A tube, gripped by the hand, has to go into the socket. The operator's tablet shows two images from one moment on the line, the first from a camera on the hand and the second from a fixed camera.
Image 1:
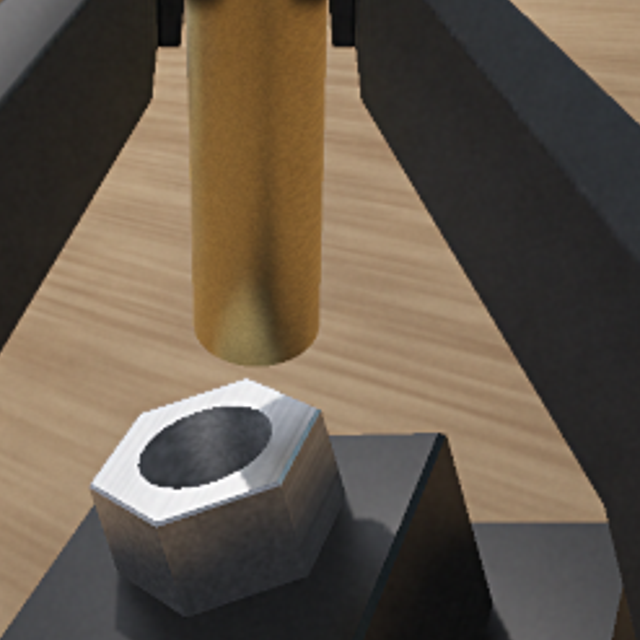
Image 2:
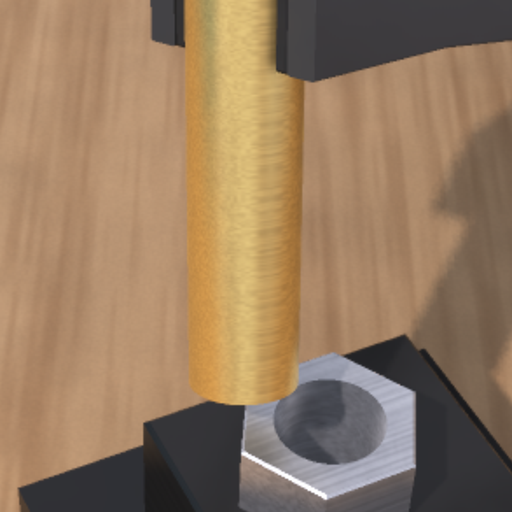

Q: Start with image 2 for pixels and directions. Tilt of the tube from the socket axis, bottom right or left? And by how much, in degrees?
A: Right, 3 degrees
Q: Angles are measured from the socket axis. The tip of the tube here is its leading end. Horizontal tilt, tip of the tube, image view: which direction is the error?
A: Right
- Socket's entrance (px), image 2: (330,421)
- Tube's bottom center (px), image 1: (256,322)
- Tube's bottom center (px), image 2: (243,380)
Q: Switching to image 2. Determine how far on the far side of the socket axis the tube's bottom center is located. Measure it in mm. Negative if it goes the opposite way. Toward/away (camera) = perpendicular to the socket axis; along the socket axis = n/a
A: -1.8
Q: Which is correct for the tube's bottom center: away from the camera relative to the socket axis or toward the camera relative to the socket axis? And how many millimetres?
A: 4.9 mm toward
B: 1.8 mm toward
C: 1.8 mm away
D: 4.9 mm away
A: B
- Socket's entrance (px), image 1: (204,445)
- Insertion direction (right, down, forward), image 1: [0.27, 0.94, 0.23]
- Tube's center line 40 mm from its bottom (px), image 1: (256,46)
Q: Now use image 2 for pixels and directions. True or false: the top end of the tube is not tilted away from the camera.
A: False
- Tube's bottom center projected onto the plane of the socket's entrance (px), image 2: (241,423)
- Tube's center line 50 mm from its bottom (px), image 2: (245,30)
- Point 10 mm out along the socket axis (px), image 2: (334,373)
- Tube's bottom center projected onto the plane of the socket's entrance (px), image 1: (276,386)
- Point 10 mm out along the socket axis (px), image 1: (181,372)
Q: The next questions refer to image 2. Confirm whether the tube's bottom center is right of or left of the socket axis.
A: Left
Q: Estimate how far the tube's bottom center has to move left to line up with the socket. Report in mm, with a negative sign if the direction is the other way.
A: -12.9
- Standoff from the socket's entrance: 9.2 mm
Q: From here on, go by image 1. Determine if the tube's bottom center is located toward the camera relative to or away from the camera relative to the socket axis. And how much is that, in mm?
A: Away, 7.8 mm
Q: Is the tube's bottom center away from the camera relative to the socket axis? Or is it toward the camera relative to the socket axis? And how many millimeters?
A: Away, 7.8 mm
